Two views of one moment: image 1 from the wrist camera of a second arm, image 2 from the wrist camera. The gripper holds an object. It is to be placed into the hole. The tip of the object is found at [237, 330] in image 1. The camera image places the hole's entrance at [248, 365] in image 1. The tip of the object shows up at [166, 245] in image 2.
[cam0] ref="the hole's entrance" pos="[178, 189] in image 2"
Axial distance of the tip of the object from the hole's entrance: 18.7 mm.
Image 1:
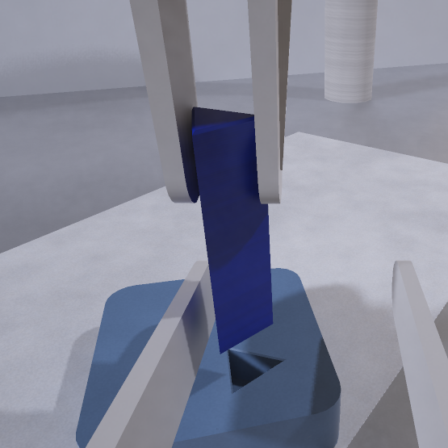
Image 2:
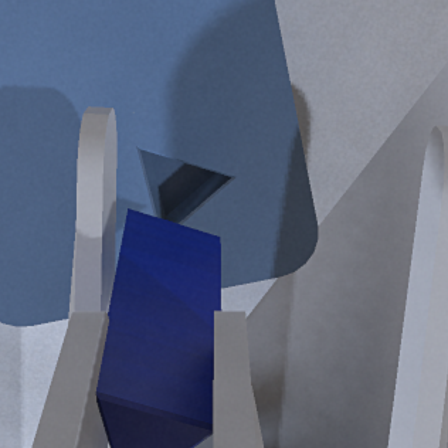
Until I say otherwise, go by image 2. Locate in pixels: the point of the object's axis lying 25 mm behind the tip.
[160, 307]
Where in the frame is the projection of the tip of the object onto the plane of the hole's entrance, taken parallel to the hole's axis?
[170, 211]
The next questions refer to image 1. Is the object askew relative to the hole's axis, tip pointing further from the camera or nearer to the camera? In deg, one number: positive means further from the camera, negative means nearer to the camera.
3
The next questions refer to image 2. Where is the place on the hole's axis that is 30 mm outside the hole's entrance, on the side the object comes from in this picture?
[171, 243]
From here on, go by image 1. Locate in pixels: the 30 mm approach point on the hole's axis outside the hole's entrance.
[241, 289]
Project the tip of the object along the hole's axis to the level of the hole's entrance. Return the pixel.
[241, 377]
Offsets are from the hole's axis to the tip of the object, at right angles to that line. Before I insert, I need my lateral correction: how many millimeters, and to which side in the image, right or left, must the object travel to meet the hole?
2 mm, right
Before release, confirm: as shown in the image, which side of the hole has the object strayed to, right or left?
Left
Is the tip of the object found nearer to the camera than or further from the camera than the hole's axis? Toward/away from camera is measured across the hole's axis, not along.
Nearer
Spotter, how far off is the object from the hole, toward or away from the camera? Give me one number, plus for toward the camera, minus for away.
+5 mm
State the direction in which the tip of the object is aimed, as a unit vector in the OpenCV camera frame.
[-0.03, 0.84, 0.54]
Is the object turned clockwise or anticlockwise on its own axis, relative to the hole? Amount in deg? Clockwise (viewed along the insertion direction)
1 degree clockwise
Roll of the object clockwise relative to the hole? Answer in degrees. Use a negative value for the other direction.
1
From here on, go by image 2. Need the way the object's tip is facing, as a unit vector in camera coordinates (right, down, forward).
[0.00, -0.44, 0.90]
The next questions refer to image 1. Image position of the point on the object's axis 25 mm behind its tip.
[230, 260]
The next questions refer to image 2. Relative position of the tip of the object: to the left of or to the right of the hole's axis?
Left
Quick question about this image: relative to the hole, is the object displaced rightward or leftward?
It's displaced leftward.
